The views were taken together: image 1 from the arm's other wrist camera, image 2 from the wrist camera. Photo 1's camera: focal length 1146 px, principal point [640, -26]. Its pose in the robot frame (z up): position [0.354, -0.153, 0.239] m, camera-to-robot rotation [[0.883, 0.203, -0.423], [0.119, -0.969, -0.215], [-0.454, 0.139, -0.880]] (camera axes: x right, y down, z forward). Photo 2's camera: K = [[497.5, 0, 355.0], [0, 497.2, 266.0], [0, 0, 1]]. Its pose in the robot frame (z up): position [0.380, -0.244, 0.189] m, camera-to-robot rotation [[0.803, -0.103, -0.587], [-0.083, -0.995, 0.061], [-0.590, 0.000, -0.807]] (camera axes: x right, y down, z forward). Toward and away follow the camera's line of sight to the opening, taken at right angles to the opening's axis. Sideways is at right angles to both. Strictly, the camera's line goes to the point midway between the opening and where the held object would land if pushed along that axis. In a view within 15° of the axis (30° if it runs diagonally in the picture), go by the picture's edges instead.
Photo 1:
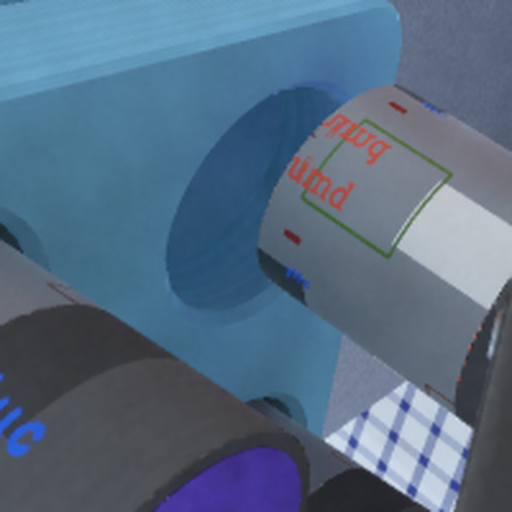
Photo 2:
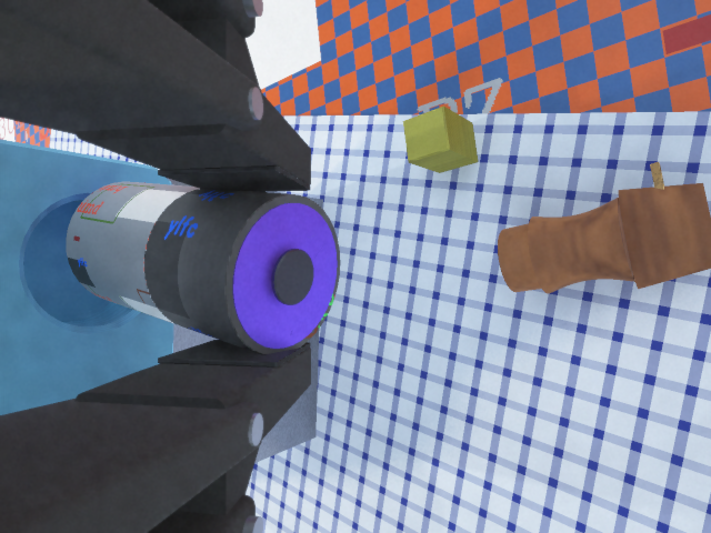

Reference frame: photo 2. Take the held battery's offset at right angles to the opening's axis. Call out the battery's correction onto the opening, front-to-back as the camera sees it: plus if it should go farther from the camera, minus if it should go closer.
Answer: -4 mm
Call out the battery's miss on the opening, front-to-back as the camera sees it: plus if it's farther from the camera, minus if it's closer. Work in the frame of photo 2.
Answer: +4 mm
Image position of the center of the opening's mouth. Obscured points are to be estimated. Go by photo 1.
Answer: [273, 203]
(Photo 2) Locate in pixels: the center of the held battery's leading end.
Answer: [128, 242]
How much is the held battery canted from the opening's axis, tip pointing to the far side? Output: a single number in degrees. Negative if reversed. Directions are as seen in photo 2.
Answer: 0
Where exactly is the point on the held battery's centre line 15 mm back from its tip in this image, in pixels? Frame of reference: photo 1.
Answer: [421, 236]
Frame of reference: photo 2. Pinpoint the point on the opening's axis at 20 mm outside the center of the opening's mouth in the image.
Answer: [137, 266]
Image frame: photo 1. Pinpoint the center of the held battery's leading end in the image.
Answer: [342, 183]
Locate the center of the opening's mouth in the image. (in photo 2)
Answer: [98, 263]
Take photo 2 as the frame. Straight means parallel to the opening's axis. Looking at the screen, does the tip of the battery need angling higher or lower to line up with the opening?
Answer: Lower
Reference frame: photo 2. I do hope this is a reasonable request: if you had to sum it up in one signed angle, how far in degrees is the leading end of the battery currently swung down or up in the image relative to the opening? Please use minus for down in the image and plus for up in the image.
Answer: +6°
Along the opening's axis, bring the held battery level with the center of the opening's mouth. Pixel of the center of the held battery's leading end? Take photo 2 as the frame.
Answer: [112, 242]
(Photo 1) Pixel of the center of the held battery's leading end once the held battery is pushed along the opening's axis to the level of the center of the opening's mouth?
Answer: [298, 159]
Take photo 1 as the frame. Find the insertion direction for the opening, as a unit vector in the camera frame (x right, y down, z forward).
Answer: [-0.86, -0.34, 0.39]
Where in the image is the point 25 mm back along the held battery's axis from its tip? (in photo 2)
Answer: [184, 254]
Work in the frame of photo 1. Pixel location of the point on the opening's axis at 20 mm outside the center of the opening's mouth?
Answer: [377, 262]
